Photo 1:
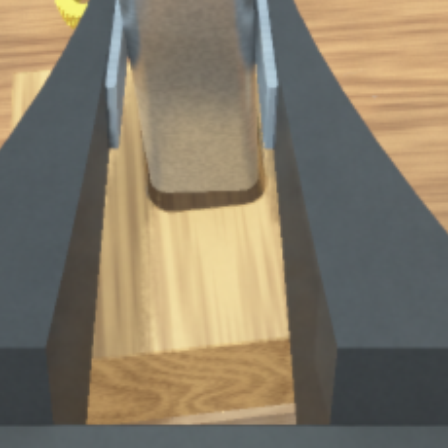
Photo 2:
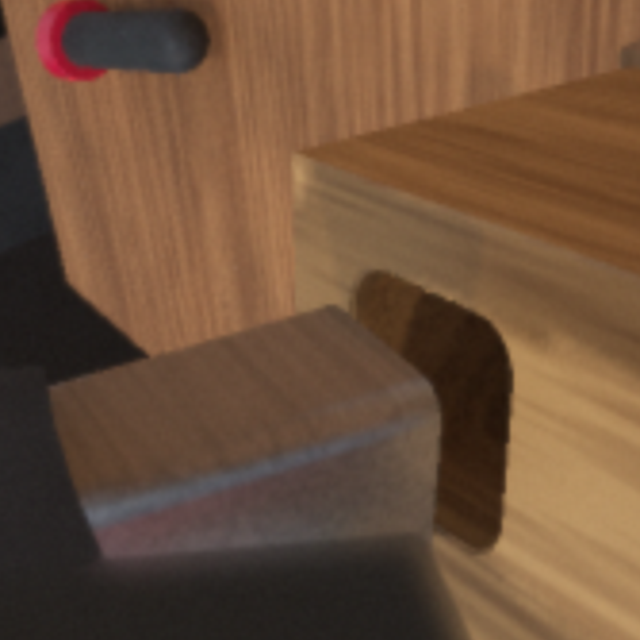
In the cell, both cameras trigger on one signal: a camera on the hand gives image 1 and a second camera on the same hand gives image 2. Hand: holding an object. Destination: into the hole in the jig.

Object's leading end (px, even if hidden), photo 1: (204, 144)
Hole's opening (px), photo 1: (203, 151)
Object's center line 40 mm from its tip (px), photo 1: (192, 29)
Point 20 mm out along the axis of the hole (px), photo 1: (202, 106)
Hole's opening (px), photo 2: (422, 410)
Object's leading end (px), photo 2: (379, 435)
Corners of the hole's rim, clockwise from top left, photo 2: (351, 260), (513, 333), (495, 568), (351, 470)
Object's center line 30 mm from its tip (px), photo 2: (116, 519)
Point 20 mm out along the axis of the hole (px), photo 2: (262, 463)
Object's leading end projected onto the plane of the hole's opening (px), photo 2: (433, 417)
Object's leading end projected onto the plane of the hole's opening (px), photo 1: (204, 159)
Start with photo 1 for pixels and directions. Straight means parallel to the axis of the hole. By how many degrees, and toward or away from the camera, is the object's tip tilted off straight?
4.9 degrees, toward the camera.
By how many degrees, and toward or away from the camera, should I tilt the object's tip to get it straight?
4.9 degrees, away from the camera.
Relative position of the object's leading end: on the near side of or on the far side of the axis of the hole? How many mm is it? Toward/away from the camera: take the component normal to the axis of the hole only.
Near side, 1.9 mm
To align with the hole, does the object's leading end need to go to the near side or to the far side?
Far side
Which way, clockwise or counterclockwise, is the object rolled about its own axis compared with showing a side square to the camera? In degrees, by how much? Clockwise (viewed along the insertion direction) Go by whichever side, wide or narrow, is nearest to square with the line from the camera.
Clockwise, 4.6 degrees
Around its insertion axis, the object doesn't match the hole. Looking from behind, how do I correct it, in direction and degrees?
Counter-clockwise by 5.7°
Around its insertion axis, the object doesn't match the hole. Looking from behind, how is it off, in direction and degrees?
Clockwise by 5.7°
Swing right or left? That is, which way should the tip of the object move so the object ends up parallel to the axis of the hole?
Left
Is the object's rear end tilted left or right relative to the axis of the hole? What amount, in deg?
Left, 2.8 degrees
